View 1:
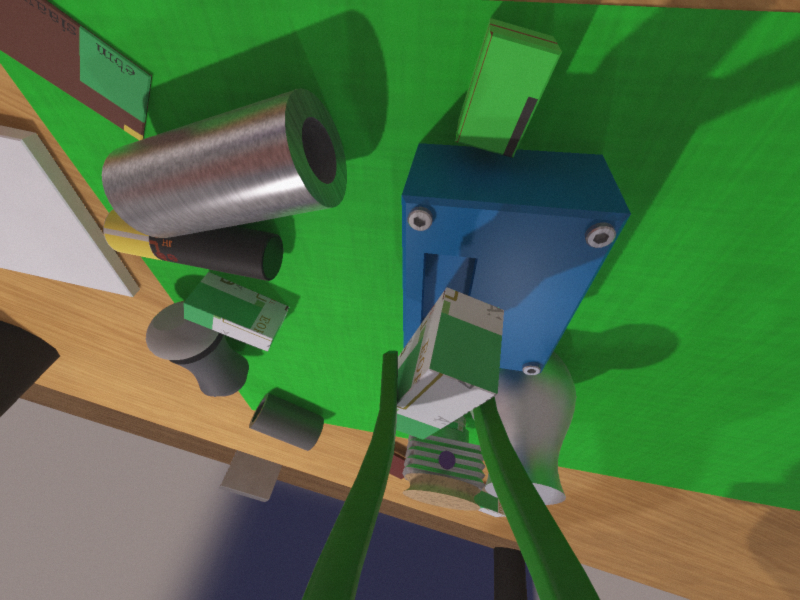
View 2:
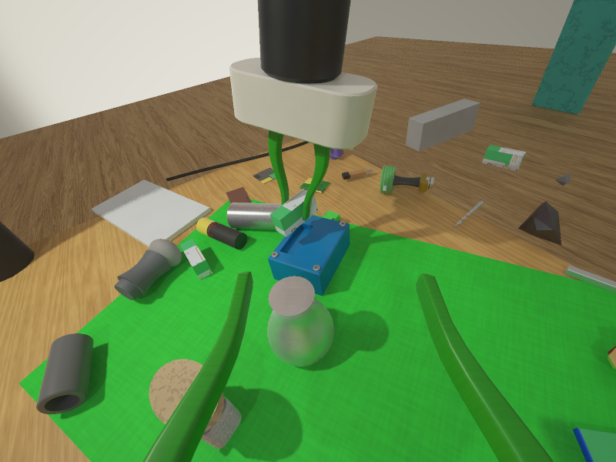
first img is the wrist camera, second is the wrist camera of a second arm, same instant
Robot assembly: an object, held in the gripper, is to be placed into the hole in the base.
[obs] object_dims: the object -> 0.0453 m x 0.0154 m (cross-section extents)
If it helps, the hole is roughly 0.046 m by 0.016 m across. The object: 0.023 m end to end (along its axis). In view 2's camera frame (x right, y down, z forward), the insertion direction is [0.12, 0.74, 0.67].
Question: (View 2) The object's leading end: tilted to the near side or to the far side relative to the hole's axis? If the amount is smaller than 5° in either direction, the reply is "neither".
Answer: neither
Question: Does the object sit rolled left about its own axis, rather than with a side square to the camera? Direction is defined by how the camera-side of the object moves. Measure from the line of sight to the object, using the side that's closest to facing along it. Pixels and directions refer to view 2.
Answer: no
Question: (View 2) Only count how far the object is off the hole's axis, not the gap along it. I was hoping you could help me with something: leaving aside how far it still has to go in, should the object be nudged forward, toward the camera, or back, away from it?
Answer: forward
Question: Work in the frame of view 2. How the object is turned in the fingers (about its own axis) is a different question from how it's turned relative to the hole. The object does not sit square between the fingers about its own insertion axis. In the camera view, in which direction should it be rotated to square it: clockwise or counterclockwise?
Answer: Counterclockwise
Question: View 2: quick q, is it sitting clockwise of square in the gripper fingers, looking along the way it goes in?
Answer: yes
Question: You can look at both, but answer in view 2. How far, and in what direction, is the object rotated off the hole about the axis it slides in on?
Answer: 19 degrees clockwise
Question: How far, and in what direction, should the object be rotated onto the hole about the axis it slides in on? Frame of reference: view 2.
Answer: 19 degrees counterclockwise
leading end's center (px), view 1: x=440, y=338
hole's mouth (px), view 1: x=444, y=306
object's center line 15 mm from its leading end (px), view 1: x=431, y=384
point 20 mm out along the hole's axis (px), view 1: x=438, y=354
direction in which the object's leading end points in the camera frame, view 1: [0.24, -0.77, 0.59]
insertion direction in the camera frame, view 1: [0.18, -0.73, 0.66]
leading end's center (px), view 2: x=297, y=220
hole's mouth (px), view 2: x=297, y=238
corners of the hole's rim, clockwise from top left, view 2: x=300, y=223, x=313, y=226, x=293, y=255, x=279, y=251
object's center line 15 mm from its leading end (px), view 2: x=294, y=209
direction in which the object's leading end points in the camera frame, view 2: [0.21, 0.70, 0.68]
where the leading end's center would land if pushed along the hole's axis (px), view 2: x=300, y=234
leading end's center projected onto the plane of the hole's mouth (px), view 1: x=446, y=293
